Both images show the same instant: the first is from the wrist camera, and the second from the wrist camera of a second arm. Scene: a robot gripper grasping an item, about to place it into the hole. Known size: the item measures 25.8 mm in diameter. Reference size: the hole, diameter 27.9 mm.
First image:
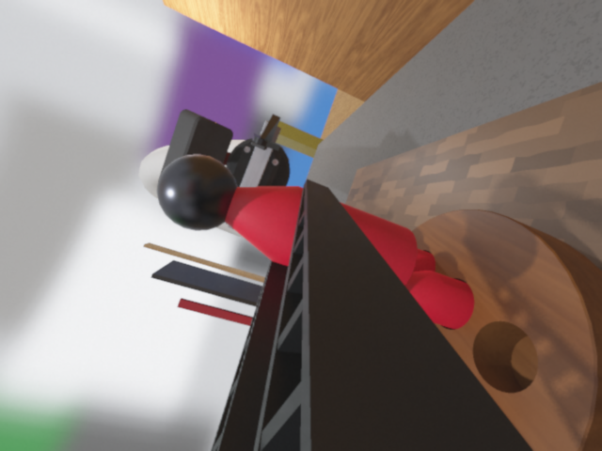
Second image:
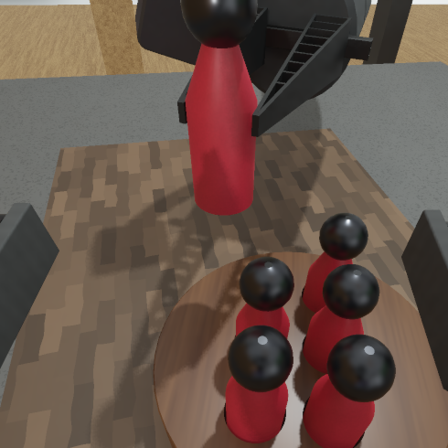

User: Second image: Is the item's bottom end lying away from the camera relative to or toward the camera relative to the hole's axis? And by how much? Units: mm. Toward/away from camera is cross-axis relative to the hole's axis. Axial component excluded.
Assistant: Toward, 2 mm
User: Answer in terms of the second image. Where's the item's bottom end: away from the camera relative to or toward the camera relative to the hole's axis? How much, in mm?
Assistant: Toward, 2 mm
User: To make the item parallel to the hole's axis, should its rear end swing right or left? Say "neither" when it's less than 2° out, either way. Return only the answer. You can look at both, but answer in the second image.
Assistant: neither
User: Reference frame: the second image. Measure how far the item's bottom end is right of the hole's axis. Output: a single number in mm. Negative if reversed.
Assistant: -22
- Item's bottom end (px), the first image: [393, 261]
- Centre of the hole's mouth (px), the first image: [501, 354]
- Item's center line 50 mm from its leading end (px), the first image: [261, 214]
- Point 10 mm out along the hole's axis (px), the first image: [483, 349]
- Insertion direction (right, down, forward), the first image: [0.92, 0.33, 0.21]
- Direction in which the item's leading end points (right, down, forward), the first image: [0.92, 0.33, 0.21]
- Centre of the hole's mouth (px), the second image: [265, 291]
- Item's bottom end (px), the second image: [224, 198]
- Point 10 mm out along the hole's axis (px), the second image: [266, 279]
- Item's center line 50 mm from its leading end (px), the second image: [221, 75]
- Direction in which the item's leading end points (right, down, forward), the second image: [-0.04, 0.68, 0.73]
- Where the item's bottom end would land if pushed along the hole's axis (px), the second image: [226, 292]
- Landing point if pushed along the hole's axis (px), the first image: [527, 308]
